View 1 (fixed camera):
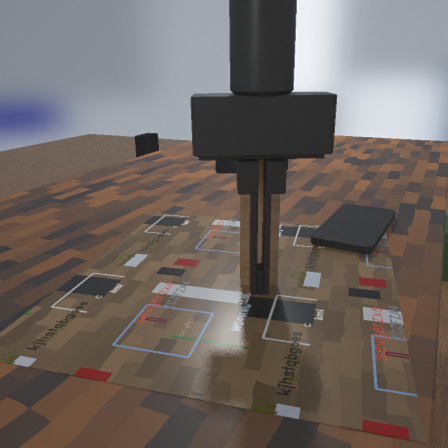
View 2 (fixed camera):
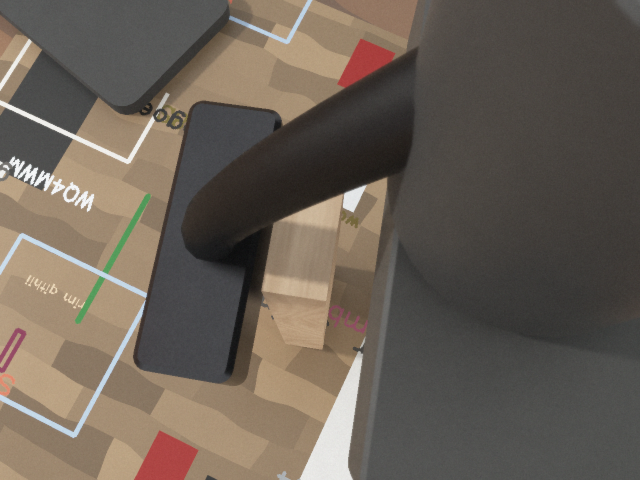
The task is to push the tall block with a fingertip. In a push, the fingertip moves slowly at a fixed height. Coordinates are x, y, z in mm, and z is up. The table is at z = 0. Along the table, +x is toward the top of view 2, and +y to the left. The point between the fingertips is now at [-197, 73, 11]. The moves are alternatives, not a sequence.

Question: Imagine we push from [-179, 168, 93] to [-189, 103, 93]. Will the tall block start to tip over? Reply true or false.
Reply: true

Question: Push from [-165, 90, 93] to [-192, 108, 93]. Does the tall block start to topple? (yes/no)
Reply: yes
